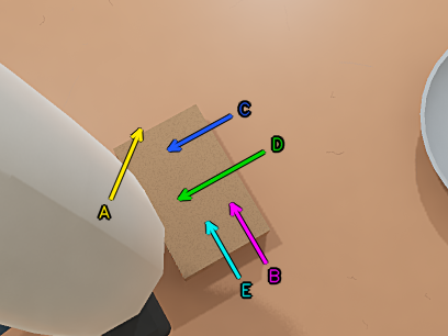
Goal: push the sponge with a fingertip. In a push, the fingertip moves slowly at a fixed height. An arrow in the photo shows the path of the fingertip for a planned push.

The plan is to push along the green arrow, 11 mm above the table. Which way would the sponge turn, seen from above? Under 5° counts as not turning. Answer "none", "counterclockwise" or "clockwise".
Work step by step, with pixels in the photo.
The push goes from [263, 152] to [180, 198].
In the photo, it goes mostly left.
The center of mass is at [190, 192].
The push's line passes through the center of mass.
Pushing left, through the center of mass, slides it with almost no turn.
Answer: none
